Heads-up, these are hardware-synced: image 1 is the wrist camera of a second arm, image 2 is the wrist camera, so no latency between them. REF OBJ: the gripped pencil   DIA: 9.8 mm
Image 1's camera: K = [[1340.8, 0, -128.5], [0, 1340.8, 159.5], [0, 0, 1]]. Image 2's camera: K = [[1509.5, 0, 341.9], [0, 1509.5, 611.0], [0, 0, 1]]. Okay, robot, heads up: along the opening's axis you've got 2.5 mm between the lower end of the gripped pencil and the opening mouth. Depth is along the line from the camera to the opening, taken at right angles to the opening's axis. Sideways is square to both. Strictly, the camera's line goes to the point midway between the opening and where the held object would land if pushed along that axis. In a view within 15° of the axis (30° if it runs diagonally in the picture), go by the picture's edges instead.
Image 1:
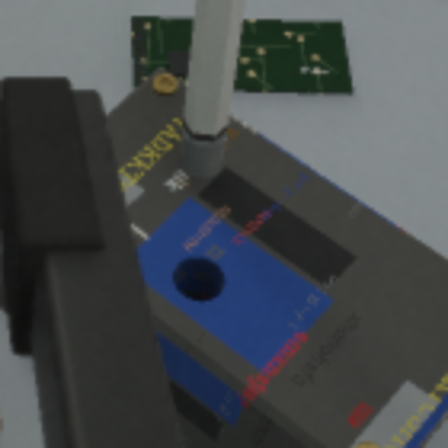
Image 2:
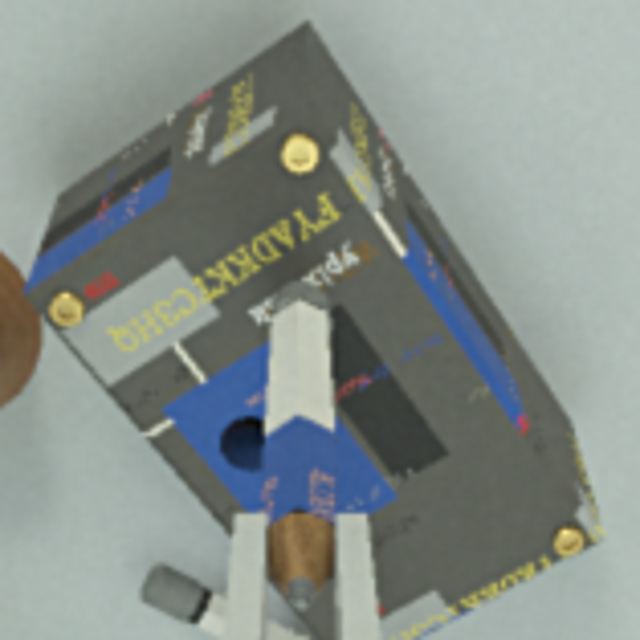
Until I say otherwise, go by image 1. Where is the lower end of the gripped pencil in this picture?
(200, 165)
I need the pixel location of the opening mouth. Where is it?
(199, 279)
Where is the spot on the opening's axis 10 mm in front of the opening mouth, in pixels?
(206, 255)
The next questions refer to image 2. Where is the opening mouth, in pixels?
(251, 444)
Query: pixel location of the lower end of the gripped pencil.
(300, 308)
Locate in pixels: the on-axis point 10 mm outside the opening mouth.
(249, 473)
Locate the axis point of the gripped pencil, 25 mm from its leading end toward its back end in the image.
(300, 348)
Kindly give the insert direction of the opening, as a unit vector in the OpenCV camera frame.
[-0.02, -0.59, 0.81]
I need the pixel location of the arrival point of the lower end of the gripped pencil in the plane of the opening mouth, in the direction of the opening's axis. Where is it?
(300, 302)
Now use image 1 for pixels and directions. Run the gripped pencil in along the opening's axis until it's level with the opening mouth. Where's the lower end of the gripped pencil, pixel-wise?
(198, 171)
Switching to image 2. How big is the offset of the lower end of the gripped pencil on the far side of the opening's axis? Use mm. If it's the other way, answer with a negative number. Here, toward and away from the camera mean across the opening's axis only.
-27.5
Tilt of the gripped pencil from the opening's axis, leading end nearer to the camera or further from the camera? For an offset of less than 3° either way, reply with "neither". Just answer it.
further
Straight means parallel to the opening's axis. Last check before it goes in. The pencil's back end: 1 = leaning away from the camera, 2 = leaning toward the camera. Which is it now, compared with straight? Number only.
2
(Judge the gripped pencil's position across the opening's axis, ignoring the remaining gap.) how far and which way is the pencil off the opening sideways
7.7 mm right
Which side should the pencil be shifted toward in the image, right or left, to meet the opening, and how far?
Left, 7.7 mm
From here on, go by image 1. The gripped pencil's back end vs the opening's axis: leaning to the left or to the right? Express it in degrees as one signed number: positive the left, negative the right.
6
